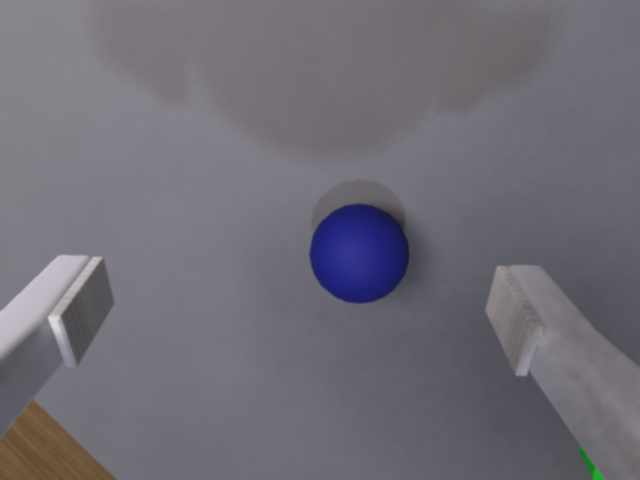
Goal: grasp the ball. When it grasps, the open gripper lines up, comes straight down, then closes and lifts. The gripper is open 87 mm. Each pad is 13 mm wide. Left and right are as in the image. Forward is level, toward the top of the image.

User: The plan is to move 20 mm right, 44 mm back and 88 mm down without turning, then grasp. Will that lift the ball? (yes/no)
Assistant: yes

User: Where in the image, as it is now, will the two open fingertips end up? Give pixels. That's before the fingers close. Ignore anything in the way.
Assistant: (256, 243) and (455, 247)

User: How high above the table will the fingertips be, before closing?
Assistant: 9 mm

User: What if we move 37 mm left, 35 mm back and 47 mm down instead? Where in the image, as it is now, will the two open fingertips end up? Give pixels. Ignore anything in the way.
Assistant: (79, 283) and (326, 288)
